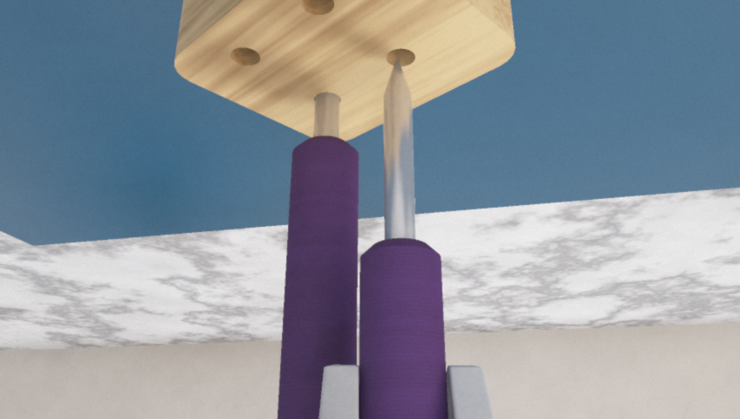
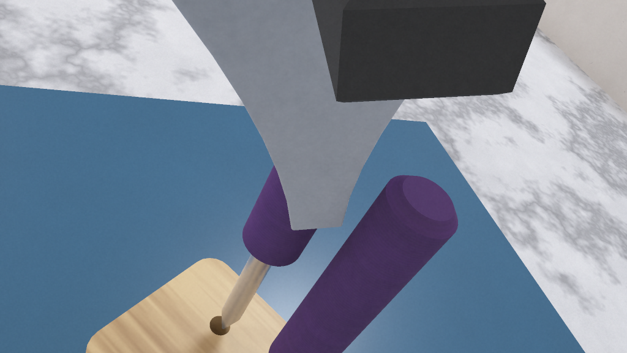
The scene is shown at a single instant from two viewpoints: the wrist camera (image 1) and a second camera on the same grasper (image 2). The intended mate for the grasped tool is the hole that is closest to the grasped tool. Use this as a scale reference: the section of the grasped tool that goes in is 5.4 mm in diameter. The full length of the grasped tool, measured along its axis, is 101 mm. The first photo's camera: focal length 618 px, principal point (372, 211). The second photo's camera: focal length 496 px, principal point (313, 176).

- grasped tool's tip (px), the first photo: (397, 61)
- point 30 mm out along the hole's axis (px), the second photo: (254, 263)
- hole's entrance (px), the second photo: (220, 325)
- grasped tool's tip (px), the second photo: (223, 327)
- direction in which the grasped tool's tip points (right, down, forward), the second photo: [-0.38, 0.67, 0.63]
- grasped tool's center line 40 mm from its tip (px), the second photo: (272, 239)
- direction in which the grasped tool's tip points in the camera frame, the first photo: [0.00, -0.93, 0.38]

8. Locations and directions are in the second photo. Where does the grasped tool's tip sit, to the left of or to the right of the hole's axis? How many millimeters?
right, 1 mm

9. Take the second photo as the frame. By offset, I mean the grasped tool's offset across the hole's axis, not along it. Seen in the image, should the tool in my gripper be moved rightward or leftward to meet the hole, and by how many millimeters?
Leftward, 1 mm
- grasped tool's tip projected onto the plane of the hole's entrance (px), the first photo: (397, 60)
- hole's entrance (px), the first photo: (400, 57)
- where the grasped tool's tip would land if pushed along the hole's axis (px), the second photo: (223, 327)

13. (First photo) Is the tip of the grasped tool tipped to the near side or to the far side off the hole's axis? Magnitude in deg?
0°

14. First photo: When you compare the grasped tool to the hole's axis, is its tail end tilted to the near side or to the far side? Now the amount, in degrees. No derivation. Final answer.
0°
